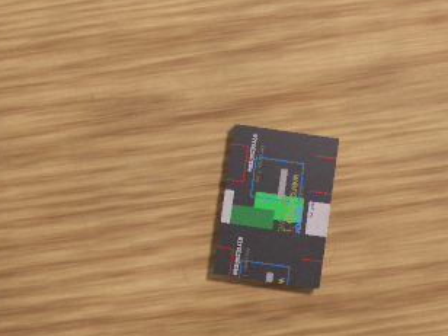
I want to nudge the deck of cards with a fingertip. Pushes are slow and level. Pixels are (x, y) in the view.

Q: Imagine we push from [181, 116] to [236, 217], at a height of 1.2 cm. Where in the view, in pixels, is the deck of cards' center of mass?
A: [276, 204]

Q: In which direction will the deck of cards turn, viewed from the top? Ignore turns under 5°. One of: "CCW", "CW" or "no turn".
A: CCW
